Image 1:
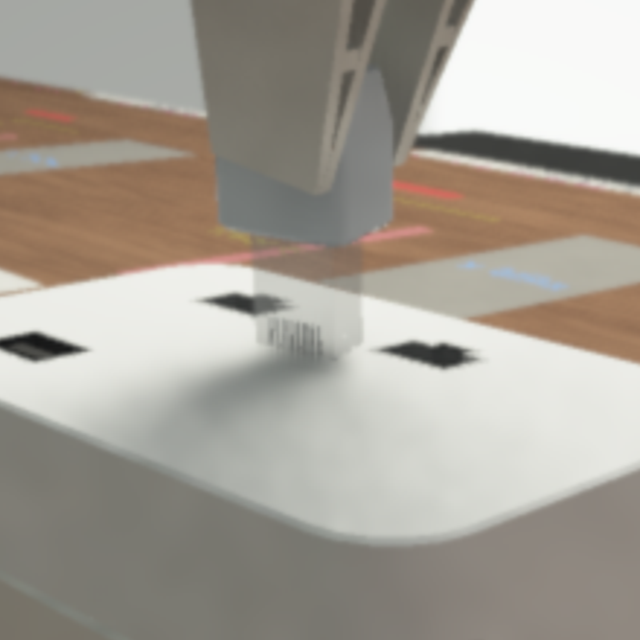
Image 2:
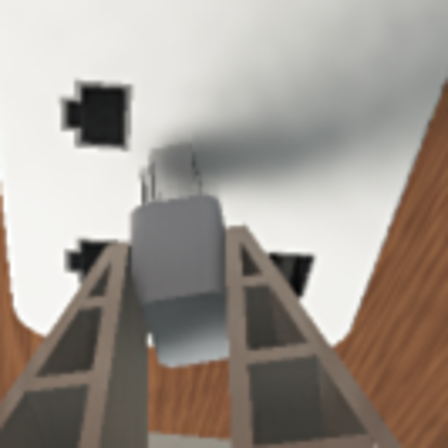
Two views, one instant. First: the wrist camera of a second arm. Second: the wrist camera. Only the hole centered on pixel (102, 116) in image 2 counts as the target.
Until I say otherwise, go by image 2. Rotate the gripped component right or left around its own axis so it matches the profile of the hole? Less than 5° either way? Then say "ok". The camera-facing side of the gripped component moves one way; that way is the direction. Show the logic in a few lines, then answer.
Across its tip, its midline runs from (149, 176) to (203, 166)
Matched to the hole, that would run from (149, 171) to (203, 171)
So it's rolled about 15° left
So: Right
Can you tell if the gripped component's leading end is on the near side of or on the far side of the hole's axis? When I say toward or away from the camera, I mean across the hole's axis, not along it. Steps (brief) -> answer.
Image 2: tip at (176, 171), hole at (102, 116)
Image 1: tip at (309, 344), hole at (428, 354)
Let g be the gap along the axis, d the offset away from image 2's camera, and s the offset to the right in image 2
s ≈ 12.2 mm
In image 2 it looks 7.2 mm out along the axis: 0.67 g + 0.74 d - 0.04 s = 7.2
In image 1 it looks 0.9 mm out along the axis: 0.96 g + 0.18 d - 0.19 s = 0.9
Solving: g = 1.7 mm, d = 8.9 mm
So: Far side
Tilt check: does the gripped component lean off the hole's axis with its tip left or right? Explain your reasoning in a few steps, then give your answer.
Tip at (176, 171)
30 mm back along its center line: (189, 315)
If it were straight, that would be at (170, 321)
The difference has a component of 17.8 px right
At about 7.02 px/mm, that's 17.8 / 7.02 = 2.5 mm
Its back end leans asin(2.5 / 30) = 5° that way, so its tip points left
So: Left
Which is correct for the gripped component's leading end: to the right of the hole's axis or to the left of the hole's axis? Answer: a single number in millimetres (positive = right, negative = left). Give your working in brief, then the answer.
Tip at (176, 171), hole at (102, 116)
Gap along the axis ≈ 1.7 mm
Pushed straight in, it lands at (176, 164)
Its miss has a component of 76.7 px right
Scale that way ≈ 6.3 px/mm
Offset = 76.7 / 6.3 = 12.2 mm
So: 12.2
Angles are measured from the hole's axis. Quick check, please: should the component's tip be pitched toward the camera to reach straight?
Yes
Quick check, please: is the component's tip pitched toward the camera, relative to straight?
No
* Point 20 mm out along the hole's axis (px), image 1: (434, 192)
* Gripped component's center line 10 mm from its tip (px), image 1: (307, 265)
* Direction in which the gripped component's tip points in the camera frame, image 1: [0.00, 0.86, 0.51]
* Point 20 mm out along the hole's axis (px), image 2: (92, 212)
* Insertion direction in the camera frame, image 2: [0.02, -0.80, 0.60]
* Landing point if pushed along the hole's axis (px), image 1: (309, 357)
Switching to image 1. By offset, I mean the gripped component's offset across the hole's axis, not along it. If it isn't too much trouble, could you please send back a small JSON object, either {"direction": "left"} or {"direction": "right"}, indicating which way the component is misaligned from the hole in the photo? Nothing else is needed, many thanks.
{"direction": "left"}
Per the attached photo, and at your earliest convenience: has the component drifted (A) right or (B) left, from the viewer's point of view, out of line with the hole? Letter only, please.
B
